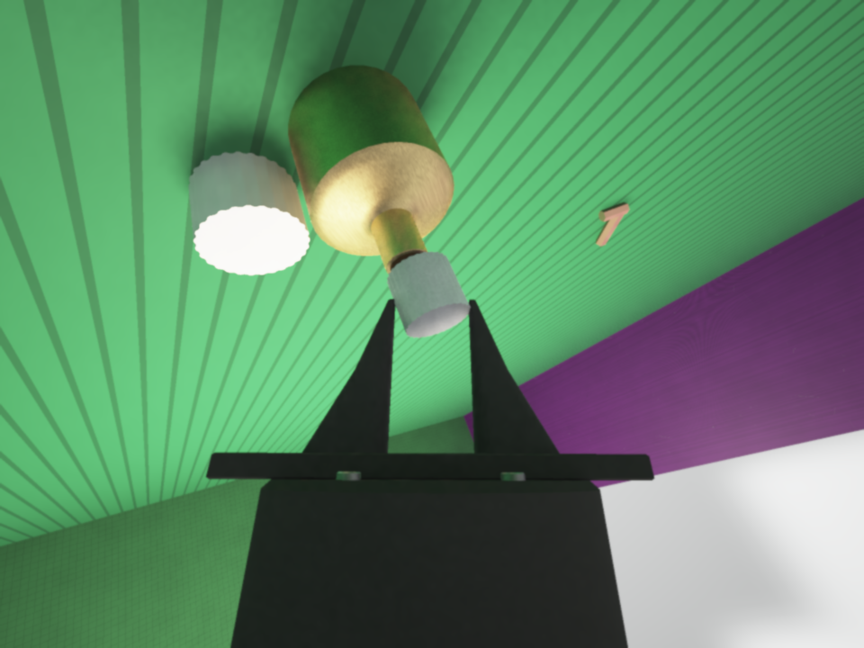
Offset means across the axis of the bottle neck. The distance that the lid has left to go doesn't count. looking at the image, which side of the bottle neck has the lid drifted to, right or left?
right
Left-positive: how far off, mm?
-2.2 mm
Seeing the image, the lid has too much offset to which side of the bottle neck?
The right
